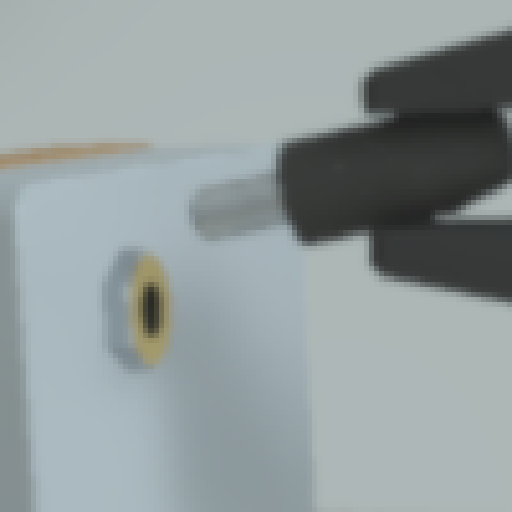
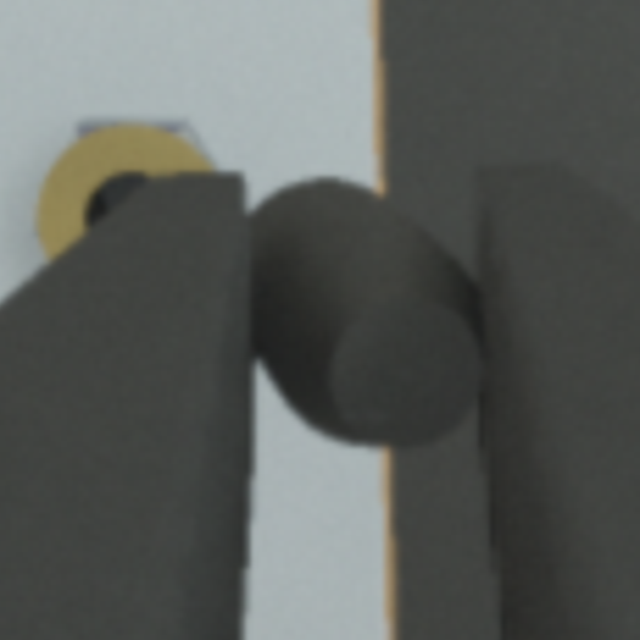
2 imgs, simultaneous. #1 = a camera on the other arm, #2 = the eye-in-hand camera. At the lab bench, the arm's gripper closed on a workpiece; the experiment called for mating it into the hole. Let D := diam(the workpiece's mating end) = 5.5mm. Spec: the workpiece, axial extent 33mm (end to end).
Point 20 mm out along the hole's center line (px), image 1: [336, 306]
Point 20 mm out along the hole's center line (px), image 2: [101, 290]
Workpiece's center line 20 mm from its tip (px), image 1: [381, 175]
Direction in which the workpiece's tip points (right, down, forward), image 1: [-0.92, 0.17, 0.34]

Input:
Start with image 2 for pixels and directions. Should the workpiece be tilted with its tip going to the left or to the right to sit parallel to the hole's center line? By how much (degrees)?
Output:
10° right

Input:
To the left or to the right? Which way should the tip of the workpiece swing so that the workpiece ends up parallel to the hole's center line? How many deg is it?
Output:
10° right
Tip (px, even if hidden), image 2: [290, 238]
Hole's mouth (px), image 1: [151, 309]

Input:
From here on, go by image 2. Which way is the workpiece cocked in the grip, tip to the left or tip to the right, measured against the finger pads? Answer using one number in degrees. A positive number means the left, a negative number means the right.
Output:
10
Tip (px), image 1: [197, 216]
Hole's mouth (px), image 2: [133, 218]

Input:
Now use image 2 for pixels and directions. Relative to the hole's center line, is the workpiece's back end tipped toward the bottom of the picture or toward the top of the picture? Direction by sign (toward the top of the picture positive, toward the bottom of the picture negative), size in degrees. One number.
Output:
0
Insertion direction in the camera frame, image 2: [-0.02, -0.20, 0.98]
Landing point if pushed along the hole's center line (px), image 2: [292, 220]
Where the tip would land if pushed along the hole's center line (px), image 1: [147, 218]
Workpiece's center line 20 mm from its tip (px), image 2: [353, 312]
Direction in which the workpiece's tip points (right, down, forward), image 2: [-0.20, -0.19, 0.96]
